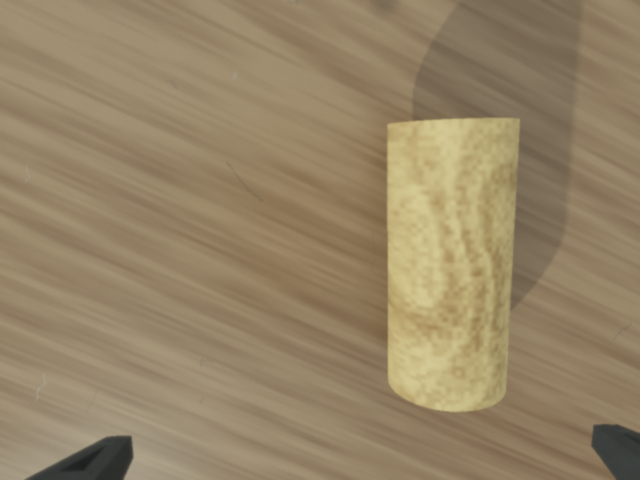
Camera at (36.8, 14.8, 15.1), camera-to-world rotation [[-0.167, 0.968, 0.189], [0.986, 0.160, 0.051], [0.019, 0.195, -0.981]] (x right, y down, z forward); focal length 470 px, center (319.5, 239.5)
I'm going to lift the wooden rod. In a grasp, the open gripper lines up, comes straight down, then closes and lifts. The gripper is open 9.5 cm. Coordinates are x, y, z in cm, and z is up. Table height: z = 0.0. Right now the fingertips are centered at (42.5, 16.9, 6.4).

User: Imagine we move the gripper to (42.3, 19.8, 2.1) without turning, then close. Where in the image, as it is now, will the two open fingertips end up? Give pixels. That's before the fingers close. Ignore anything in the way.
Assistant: (287, 364) and (603, 357)

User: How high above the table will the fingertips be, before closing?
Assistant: 2.1 cm

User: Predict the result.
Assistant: It's held firmly, and lifts cleanly.

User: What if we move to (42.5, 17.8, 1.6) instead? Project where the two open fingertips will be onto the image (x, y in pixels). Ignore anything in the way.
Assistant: (222, 351) and (529, 345)
